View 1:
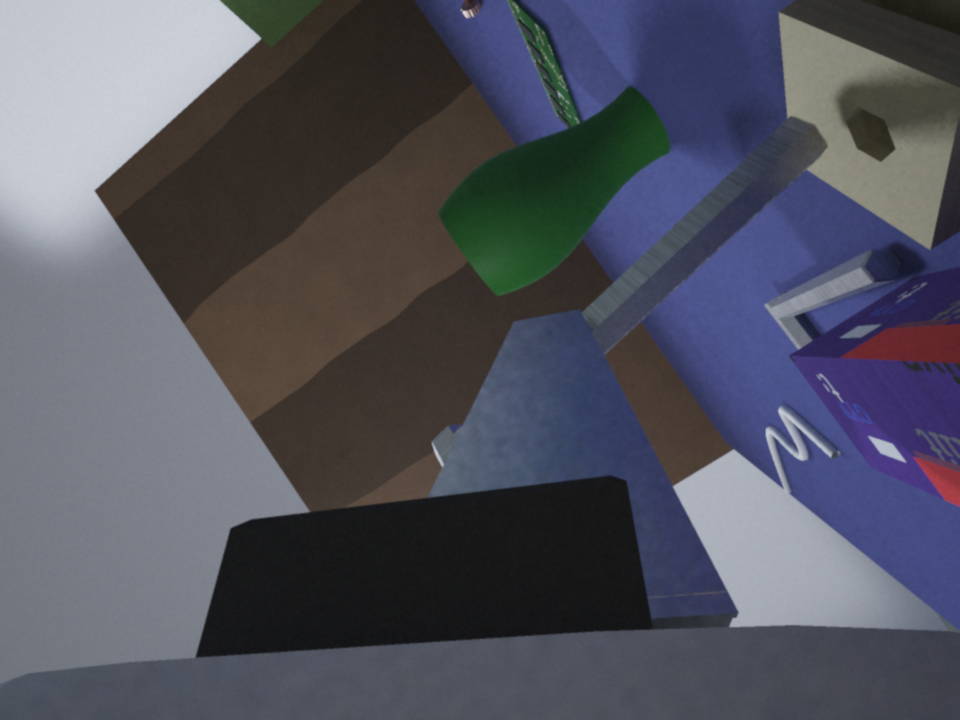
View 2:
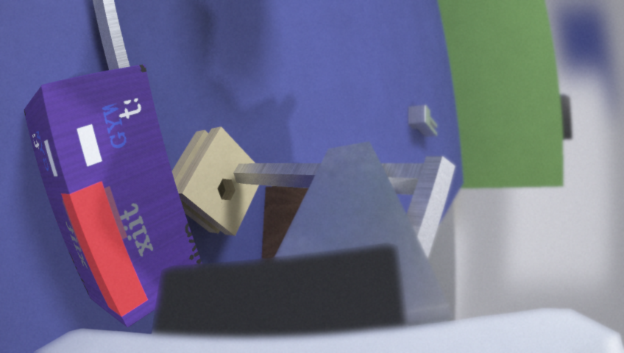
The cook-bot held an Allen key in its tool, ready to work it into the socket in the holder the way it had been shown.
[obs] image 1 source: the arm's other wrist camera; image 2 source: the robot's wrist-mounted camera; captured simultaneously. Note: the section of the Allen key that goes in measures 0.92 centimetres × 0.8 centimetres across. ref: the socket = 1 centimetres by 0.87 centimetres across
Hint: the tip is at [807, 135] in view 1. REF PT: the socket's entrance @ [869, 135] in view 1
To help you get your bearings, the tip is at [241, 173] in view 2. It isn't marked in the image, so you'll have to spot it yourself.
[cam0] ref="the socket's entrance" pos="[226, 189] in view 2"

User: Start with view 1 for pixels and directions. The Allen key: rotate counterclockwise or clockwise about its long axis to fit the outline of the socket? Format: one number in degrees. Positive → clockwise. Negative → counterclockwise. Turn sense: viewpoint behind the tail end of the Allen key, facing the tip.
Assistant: 0.0
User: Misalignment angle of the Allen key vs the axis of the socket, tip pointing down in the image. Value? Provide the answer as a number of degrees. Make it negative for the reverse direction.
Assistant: -8.7
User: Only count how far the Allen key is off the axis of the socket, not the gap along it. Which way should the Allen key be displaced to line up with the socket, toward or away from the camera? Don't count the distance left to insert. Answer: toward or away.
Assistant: toward
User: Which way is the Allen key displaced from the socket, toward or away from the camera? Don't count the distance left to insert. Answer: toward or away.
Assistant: away
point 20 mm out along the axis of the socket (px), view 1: [756, 212]
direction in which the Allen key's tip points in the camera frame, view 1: [0.71, -0.68, -0.16]
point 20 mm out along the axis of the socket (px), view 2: [261, 189]
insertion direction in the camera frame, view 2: [-0.81, 0.03, 0.58]
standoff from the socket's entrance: 5 mm
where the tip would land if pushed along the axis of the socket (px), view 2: [233, 174]
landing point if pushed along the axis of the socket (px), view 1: [833, 116]
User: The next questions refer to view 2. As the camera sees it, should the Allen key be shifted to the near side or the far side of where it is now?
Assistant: the near side
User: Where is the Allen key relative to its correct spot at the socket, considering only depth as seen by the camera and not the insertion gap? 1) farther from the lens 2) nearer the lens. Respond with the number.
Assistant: 1
